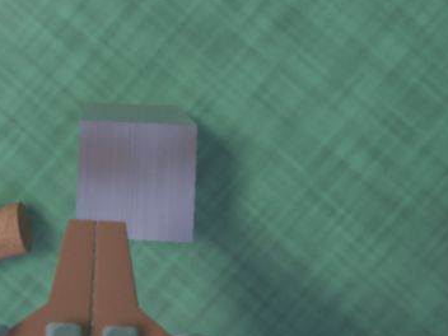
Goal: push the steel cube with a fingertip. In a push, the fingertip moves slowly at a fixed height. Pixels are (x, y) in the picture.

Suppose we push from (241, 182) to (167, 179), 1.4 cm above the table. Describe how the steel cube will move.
It slides, and turns clockwise by about 30° (seen from above).
